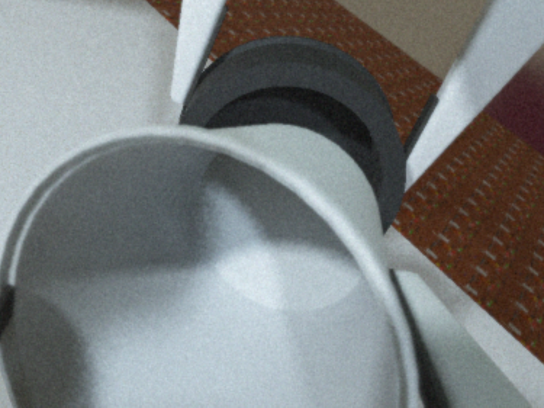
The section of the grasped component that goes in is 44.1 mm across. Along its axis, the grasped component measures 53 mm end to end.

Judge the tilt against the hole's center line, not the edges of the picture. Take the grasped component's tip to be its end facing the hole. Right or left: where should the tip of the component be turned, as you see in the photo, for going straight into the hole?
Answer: left
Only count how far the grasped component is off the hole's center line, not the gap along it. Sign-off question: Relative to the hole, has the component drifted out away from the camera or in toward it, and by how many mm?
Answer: In toward the camera, 6.5 mm
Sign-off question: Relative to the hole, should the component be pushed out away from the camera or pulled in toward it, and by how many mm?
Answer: Out away from the camera, 6.5 mm
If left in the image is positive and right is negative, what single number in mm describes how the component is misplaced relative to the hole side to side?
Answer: +0.6 mm
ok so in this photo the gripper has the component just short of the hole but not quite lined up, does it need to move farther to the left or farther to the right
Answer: farther to the right
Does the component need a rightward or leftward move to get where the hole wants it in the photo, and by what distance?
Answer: Rightward, 0.6 mm
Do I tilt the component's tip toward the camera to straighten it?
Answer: Yes.
